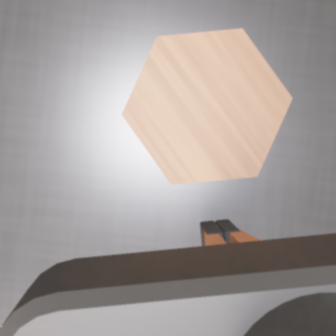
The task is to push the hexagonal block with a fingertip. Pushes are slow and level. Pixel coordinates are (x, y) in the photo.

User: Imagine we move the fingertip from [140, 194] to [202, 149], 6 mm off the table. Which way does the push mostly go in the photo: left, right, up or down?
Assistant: right

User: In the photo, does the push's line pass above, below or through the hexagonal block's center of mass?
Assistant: Below it

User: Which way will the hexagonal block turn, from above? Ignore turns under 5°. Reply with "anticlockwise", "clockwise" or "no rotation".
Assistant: anticlockwise
